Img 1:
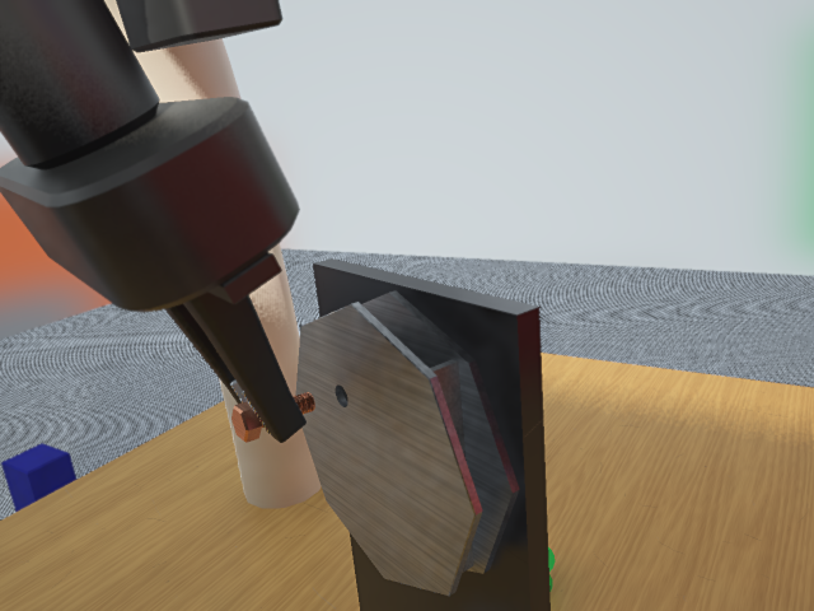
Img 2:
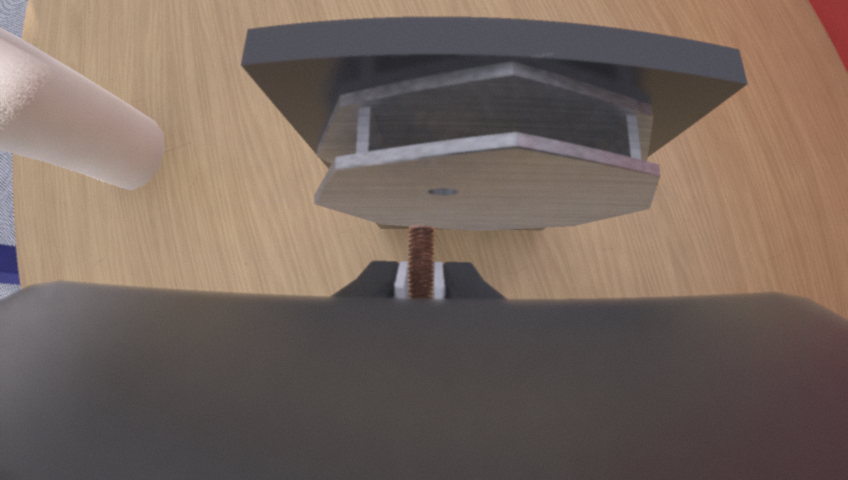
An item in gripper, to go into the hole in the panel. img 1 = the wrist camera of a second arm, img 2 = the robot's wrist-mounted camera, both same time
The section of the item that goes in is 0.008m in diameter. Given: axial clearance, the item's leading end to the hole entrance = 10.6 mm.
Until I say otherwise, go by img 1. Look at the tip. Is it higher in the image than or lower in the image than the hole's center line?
higher

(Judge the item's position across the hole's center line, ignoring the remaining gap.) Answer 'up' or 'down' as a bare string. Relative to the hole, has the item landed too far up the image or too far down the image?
up

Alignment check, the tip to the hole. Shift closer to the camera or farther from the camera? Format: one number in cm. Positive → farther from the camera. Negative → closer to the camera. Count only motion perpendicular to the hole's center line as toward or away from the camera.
-0.6

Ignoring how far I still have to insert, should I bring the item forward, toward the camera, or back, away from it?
I should bring it forward.

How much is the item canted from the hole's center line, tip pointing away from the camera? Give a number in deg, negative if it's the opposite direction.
2

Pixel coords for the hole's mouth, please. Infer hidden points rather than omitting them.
(341, 396)

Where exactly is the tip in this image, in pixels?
(310, 401)

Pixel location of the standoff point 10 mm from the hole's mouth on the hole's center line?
(319, 404)

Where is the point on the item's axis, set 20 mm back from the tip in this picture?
(264, 416)

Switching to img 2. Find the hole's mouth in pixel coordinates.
(442, 191)

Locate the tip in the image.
(421, 227)

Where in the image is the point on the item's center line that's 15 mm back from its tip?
(420, 279)

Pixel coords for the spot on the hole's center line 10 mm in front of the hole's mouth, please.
(442, 225)

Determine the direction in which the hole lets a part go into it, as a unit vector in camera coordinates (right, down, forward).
[0.01, -0.99, 0.13]

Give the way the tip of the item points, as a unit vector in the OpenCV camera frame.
[0.02, -0.98, 0.18]

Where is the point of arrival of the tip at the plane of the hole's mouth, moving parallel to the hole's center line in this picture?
(422, 192)

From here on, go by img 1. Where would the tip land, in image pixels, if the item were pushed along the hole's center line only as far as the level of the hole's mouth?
(333, 392)
